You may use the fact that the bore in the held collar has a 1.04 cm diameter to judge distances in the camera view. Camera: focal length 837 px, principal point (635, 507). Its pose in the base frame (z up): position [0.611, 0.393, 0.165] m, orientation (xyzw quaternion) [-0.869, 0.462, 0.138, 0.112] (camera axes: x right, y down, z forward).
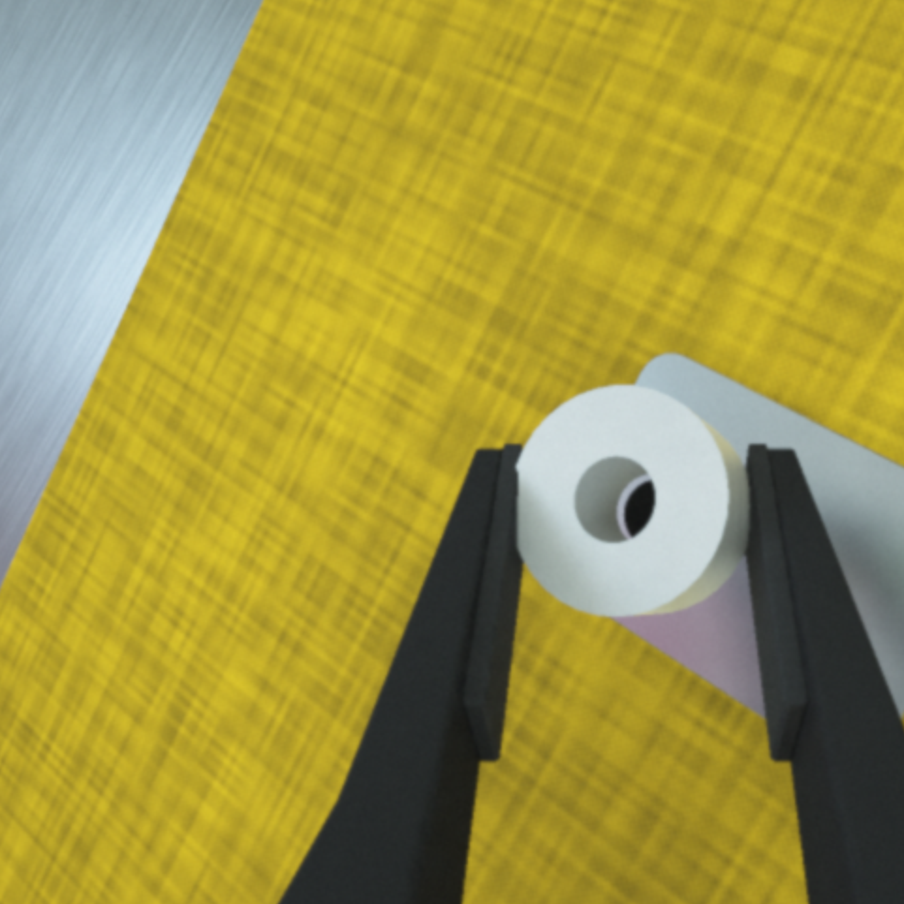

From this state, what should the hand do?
It's lined up and straight, so push it straight on.

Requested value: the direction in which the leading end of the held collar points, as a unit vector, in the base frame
[-0.03, 0.00, -1.00]

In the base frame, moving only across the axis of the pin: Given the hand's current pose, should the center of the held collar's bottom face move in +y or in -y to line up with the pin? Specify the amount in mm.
0 mm

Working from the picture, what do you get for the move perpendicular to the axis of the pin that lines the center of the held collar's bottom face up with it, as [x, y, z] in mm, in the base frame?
[-0.3, 0.0, 0.0]

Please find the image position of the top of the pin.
(656, 514)

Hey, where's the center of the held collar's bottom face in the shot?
(653, 511)

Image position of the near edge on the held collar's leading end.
(751, 530)

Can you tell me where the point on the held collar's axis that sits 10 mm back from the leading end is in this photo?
(628, 503)

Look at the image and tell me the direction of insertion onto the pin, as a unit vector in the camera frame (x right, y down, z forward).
[0.34, 0.07, 0.94]

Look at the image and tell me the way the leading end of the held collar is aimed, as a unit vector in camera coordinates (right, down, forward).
[0.33, 0.10, 0.94]

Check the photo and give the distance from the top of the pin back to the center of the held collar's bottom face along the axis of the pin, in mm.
2

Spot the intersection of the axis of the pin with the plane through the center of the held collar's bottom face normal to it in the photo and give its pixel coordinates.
(652, 513)
